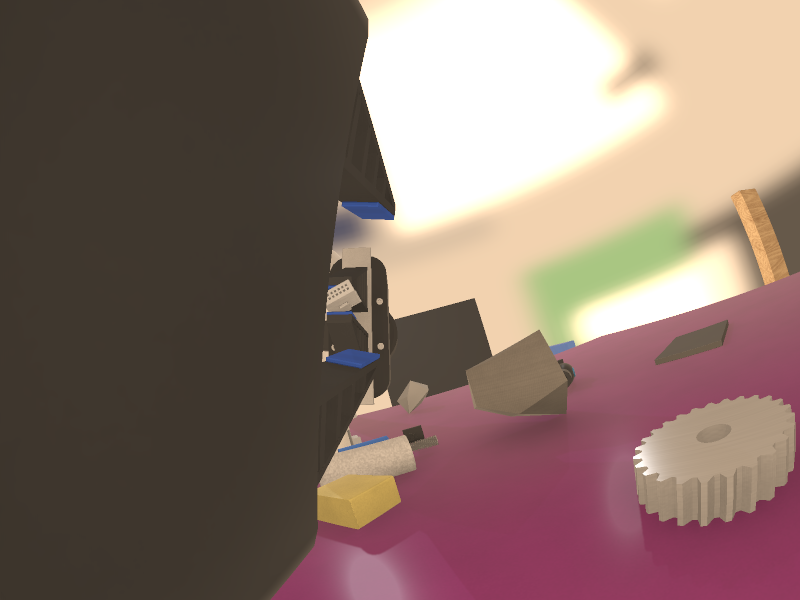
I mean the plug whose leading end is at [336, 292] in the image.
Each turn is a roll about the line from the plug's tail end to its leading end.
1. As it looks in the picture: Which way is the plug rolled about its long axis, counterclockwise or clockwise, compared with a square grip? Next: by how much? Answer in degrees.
Counterclockwise, 28 deg
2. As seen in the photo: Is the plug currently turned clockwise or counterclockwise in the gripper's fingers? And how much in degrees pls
Counterclockwise, 28 deg
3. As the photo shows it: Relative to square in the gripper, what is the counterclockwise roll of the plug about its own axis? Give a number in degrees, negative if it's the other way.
28
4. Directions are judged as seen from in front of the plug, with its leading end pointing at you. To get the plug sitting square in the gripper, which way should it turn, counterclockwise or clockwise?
Clockwise
